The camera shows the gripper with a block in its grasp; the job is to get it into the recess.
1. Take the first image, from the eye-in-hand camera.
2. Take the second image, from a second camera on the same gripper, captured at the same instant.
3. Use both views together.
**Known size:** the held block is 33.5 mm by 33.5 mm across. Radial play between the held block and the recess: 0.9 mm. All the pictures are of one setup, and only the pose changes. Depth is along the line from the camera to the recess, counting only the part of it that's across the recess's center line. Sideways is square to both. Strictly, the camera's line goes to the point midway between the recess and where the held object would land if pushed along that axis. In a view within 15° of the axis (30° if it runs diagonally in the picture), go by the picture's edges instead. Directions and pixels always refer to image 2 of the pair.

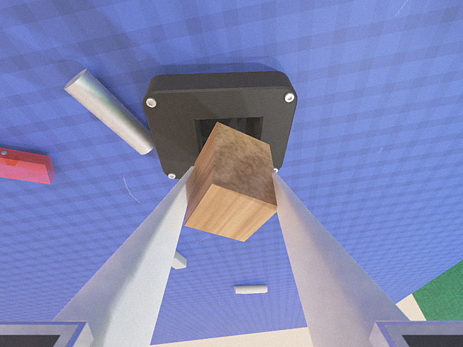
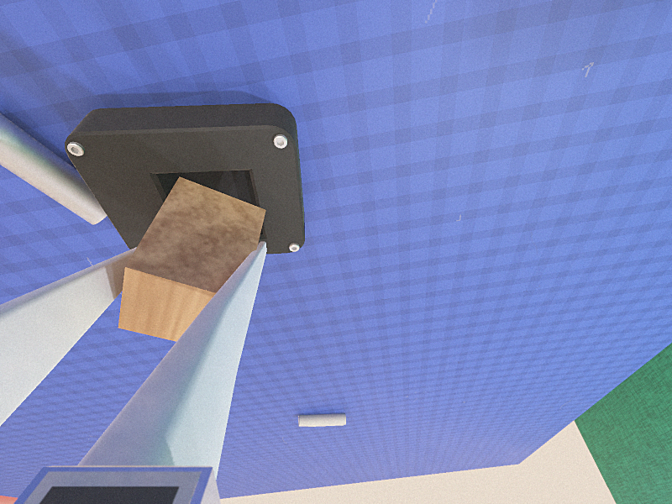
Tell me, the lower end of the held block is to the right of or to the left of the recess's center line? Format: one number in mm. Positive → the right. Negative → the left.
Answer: 1.4
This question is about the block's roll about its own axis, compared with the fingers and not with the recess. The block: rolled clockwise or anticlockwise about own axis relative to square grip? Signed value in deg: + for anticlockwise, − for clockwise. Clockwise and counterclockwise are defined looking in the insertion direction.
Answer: -27
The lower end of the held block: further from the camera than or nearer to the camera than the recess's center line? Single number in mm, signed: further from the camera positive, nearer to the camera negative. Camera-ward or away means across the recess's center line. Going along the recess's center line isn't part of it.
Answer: 2.2
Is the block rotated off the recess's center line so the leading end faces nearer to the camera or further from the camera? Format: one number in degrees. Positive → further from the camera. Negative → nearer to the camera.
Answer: 1
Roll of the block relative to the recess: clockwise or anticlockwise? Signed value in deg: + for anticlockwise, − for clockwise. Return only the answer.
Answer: -27

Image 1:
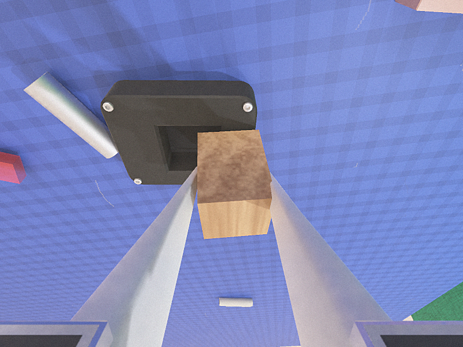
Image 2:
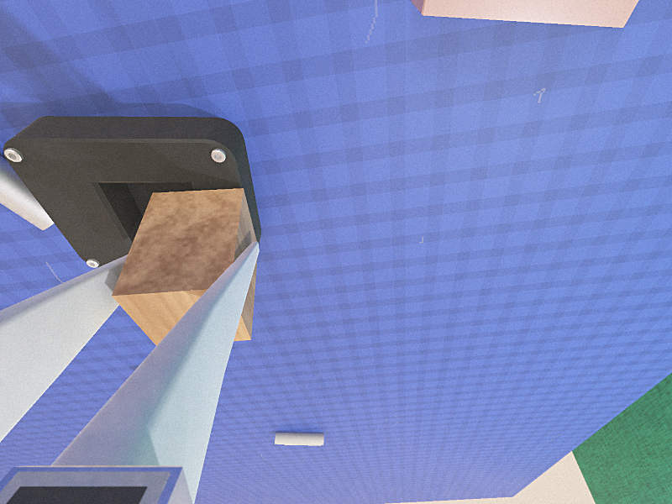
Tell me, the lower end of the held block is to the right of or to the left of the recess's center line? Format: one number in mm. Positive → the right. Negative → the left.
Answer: 18.0
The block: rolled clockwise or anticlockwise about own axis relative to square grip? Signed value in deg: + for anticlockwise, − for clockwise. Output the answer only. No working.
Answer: 0
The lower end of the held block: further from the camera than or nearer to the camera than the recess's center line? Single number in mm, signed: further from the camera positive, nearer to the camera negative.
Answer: -12.3
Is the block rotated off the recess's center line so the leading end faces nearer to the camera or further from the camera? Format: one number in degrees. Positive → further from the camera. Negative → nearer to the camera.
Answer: -1
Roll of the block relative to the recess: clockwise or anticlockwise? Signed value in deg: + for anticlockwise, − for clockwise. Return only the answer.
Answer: 1

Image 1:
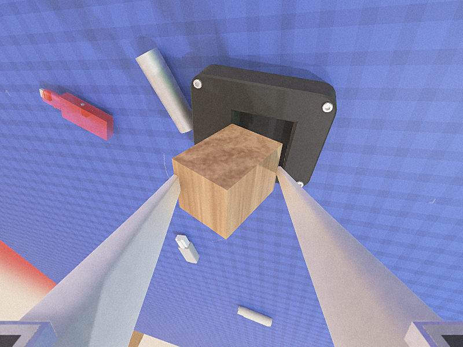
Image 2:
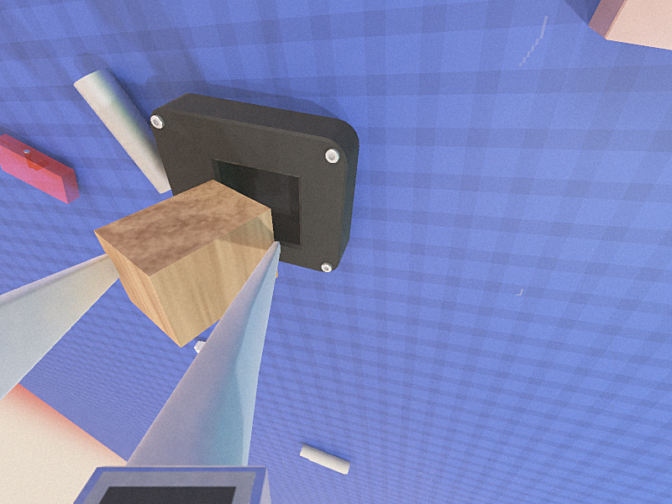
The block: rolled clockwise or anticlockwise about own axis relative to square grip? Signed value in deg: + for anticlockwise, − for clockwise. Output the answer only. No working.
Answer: -2
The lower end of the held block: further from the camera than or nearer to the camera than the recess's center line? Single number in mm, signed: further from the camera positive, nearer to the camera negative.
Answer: 3.4
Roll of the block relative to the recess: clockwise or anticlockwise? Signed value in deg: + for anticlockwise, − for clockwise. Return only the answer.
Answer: 3

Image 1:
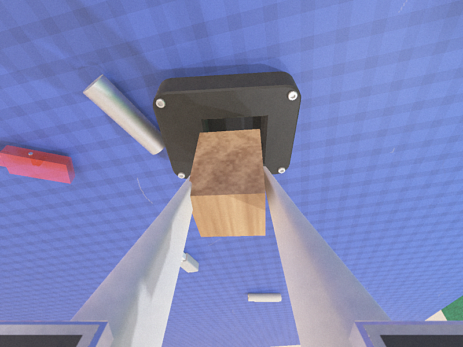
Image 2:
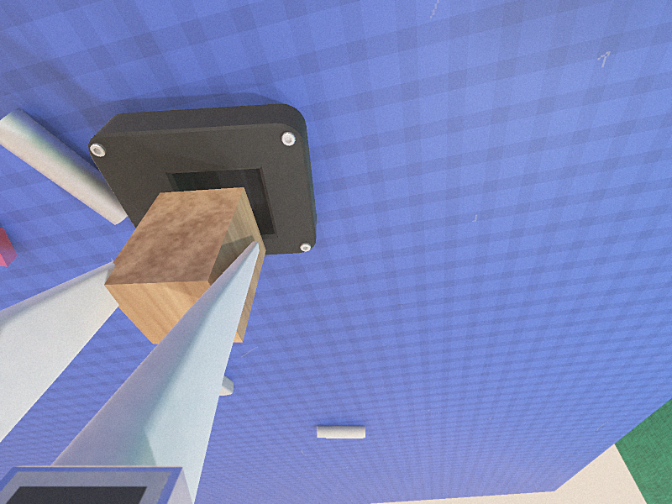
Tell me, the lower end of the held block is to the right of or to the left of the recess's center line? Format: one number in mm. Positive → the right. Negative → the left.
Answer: -2.0
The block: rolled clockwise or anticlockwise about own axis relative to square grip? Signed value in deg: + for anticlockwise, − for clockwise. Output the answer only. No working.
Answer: 6
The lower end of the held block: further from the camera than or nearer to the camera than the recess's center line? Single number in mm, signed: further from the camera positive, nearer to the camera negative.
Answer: 1.4
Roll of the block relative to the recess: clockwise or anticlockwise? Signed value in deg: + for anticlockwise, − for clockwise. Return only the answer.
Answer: 3

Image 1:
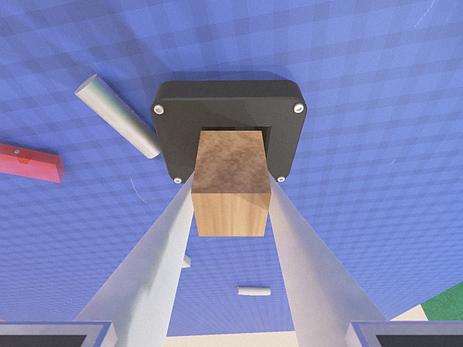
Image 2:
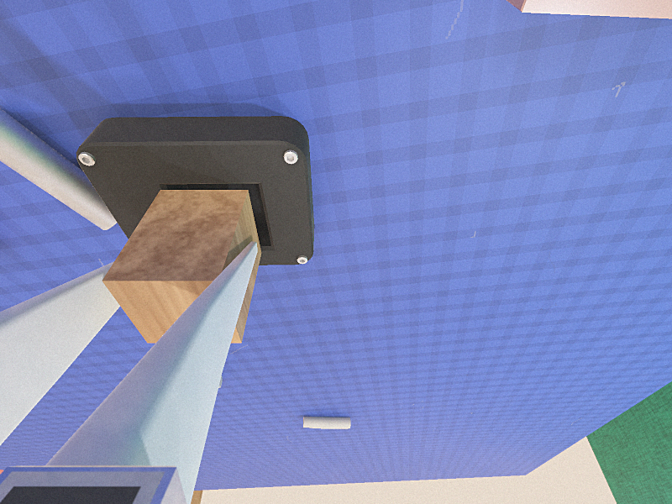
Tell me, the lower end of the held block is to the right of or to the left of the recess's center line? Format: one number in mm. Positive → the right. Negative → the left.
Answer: -2.5
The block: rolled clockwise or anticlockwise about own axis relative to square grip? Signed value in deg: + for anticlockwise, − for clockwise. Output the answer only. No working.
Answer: 0
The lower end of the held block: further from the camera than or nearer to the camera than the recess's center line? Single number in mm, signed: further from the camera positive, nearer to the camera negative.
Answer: 1.5
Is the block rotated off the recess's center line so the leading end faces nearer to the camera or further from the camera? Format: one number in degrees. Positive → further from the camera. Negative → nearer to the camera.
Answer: 3
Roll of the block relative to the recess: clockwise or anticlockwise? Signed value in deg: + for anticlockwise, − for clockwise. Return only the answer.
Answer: 0

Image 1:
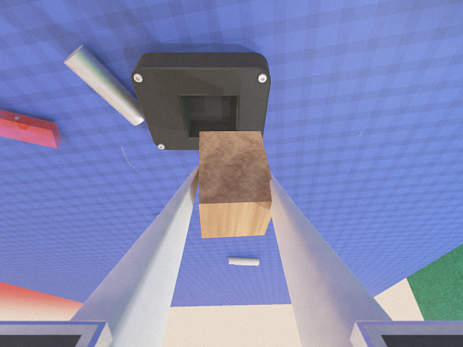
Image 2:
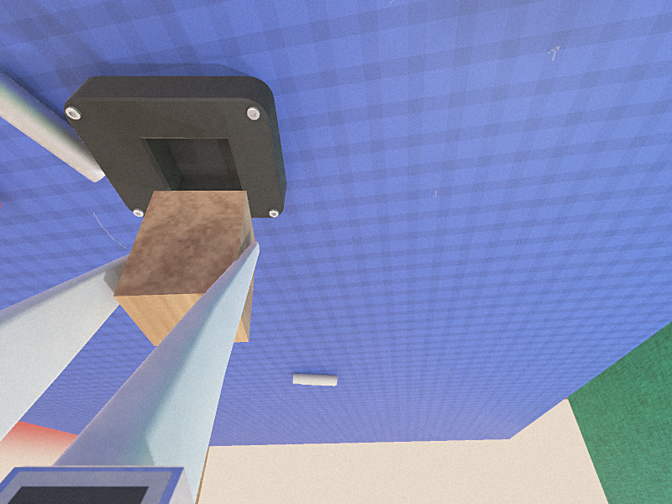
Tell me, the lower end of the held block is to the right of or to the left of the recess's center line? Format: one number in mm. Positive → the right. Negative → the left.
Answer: 10.9
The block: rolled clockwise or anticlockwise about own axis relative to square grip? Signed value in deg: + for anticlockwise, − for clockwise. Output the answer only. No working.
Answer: -3
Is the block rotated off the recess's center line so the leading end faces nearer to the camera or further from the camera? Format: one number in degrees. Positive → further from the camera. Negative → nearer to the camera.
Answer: 4
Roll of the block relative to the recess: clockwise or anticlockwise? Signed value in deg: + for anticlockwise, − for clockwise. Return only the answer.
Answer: -4
